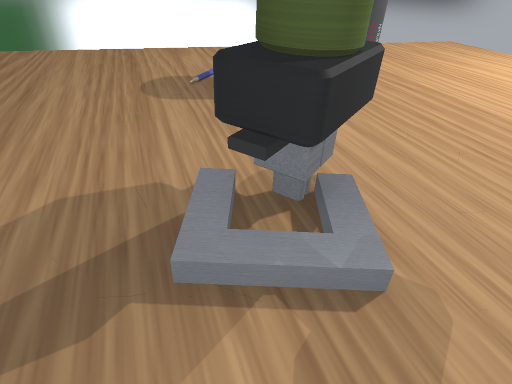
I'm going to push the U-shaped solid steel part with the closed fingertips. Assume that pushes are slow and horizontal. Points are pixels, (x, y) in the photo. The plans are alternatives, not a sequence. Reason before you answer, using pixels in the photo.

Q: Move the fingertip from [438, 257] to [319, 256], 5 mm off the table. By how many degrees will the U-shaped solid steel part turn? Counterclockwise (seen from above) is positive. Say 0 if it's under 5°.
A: Center of mass: [278, 227]
Looking along the push, its line passes 19 mm left of the center of mass.
Pushing on the left turns it clockwise.
Answer: -17

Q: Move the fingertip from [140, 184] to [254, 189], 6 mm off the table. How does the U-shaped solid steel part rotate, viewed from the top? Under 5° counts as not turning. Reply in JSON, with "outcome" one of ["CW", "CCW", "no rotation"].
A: Center of mass: [278, 227]
Looking along the push, its line passes 36 mm left of the center of mass.
Pushing on the left turns it clockwise.
Answer: {"outcome": "CW"}

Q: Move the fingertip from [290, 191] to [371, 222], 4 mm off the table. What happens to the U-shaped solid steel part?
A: Center of mass: [278, 227]
Looking along the push, its line passes 36 mm left of the center of mass.
Pushing on the left turns it clockwise.
Answer: It slides, and turns clockwise by about 35° (seen from above).
